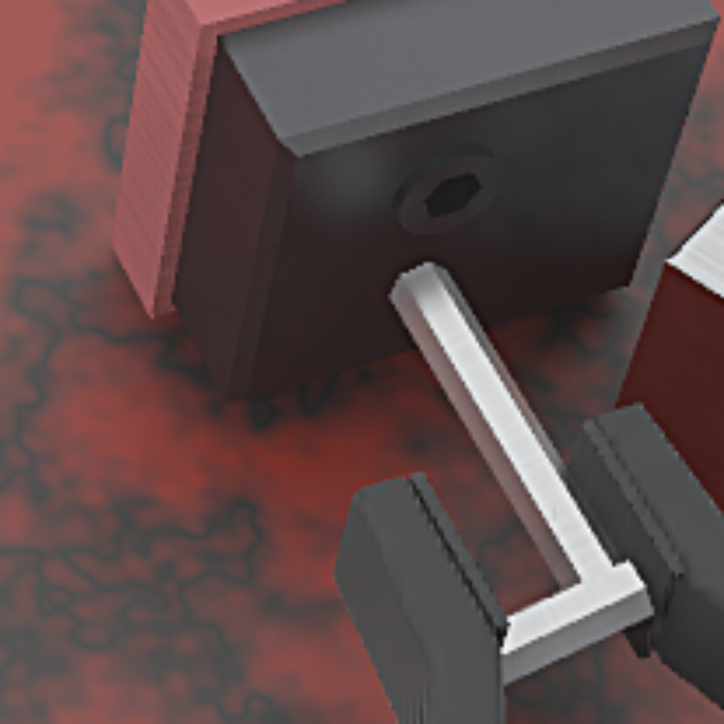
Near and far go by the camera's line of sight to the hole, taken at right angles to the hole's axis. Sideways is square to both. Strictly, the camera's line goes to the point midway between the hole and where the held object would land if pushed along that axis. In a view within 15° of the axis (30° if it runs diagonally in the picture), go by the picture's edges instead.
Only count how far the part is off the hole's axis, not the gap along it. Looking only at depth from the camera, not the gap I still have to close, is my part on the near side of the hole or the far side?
It's on the far side.
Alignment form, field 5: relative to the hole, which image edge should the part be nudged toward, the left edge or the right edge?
Right edge
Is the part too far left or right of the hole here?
left
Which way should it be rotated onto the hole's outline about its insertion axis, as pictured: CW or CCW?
CW
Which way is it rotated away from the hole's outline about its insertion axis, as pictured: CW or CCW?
CCW
